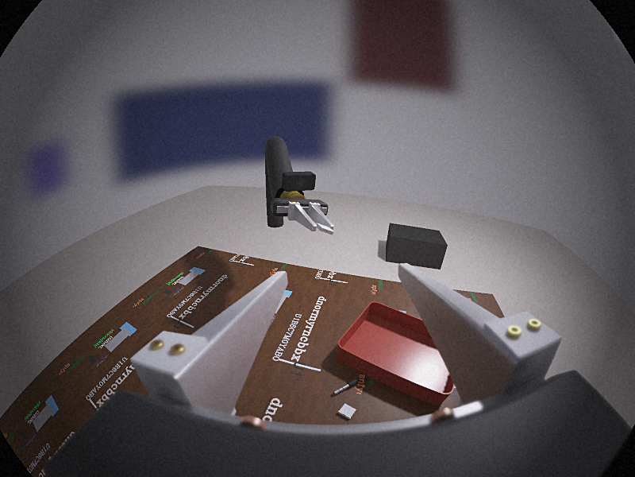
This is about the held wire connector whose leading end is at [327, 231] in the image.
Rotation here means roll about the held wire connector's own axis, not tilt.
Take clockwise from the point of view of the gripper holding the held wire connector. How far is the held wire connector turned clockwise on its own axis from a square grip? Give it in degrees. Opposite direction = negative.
-18
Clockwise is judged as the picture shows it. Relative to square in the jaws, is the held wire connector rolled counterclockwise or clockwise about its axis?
Clockwise
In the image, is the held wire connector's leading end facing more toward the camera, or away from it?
Toward
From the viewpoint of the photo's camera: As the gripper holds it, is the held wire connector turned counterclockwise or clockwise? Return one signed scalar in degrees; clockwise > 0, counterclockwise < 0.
18
